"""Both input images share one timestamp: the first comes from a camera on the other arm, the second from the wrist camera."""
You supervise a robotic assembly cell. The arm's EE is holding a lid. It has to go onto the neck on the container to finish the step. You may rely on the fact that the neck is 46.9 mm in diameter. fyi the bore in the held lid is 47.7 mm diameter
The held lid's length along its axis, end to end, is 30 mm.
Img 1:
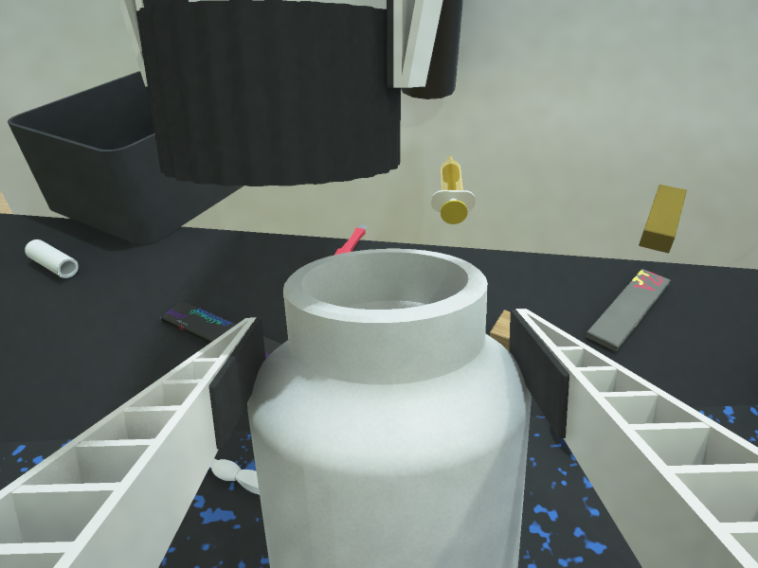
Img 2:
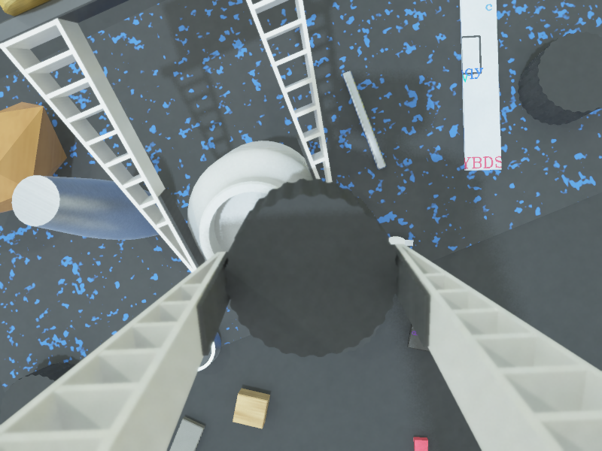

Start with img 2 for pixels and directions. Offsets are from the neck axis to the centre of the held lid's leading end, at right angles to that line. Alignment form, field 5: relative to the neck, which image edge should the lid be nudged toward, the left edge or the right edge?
Left edge
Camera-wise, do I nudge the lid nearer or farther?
farther
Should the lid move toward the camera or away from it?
away
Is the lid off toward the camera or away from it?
toward
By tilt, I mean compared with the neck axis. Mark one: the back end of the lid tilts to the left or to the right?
left
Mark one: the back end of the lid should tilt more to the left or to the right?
right
